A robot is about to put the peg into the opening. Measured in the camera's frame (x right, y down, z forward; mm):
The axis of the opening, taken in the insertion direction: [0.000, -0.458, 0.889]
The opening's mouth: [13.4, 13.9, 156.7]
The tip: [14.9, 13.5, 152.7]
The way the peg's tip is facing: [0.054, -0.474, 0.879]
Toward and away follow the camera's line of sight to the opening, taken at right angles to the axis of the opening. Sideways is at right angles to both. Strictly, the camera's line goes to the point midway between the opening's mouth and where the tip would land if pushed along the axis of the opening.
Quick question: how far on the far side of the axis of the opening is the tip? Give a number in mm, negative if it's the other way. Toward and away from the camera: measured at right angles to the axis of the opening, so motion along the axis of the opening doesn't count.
-2
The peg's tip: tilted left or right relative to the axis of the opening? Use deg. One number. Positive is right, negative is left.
3
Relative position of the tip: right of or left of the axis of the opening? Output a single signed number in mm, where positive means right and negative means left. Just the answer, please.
2
